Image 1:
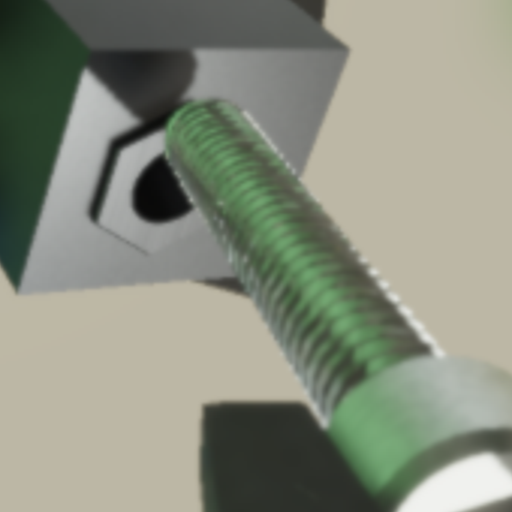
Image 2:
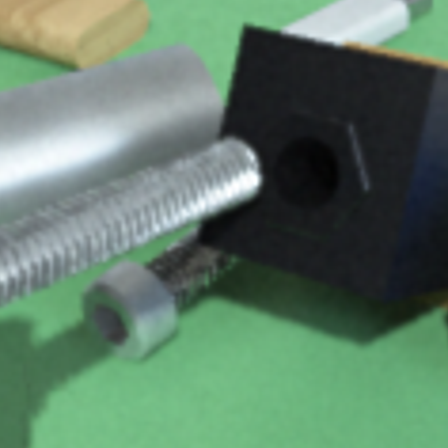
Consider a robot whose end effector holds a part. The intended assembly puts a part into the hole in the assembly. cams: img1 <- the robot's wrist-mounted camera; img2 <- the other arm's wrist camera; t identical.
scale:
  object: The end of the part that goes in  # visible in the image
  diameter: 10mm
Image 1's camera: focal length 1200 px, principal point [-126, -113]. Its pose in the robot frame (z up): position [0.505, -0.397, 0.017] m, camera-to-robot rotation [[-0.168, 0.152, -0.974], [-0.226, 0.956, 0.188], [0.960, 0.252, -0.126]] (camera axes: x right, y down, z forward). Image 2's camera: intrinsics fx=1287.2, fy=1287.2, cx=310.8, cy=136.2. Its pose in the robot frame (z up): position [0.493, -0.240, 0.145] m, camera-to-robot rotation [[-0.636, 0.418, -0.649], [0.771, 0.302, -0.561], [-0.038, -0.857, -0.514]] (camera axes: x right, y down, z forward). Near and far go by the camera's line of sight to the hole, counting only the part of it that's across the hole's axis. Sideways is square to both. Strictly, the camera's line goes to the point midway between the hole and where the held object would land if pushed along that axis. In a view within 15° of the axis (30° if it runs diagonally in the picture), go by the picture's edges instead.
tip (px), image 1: [208, 138]
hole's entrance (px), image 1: [173, 184]
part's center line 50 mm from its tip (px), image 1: [411, 430]
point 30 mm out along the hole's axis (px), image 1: [345, 384]
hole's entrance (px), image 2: [306, 174]
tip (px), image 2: [236, 168]
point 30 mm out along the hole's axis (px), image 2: [203, 169]
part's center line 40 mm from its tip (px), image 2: [22, 257]
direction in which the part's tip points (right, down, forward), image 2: [0.64, -0.26, 0.72]
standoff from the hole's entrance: 0.0043 m
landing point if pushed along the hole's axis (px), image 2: [250, 169]
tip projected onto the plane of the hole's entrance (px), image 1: [186, 115]

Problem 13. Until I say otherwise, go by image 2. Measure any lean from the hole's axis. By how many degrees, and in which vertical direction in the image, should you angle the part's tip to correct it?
18° down

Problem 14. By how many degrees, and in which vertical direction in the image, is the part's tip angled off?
18° up

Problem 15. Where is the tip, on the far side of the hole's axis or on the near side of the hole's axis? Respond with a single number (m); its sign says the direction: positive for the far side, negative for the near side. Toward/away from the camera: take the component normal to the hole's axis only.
0.0095

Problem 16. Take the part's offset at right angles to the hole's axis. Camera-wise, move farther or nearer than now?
Nearer

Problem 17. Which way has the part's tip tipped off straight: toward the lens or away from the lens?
Toward the lens, by 15°.

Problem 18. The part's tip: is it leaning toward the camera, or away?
toward

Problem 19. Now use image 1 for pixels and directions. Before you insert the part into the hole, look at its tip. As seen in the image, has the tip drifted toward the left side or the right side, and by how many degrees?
The right side, 5 degrees
